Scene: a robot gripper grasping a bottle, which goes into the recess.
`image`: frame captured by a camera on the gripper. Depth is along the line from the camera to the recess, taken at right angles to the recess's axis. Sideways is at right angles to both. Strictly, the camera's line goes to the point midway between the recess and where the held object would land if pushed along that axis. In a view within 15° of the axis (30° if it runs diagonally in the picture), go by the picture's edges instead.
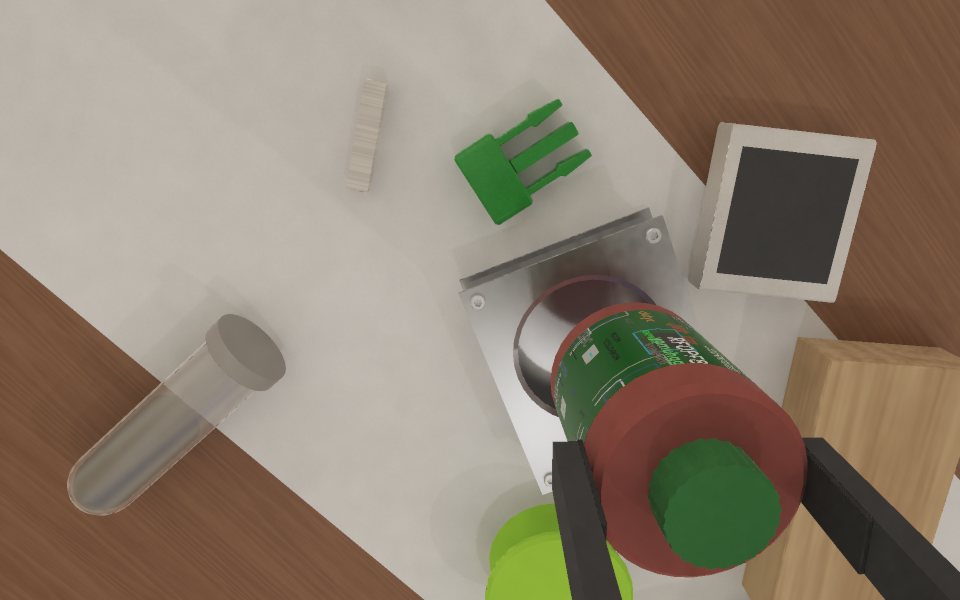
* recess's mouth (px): (591, 351)
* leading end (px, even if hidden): (627, 375)
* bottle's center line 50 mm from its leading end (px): (675, 448)
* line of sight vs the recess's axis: 23°
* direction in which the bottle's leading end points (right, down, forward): [-0.05, -0.27, 0.96]
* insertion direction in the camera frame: [-0.02, -0.28, 0.96]
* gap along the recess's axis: 29 mm
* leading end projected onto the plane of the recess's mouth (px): (610, 346)

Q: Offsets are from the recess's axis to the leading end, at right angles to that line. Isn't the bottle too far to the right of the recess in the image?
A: Yes
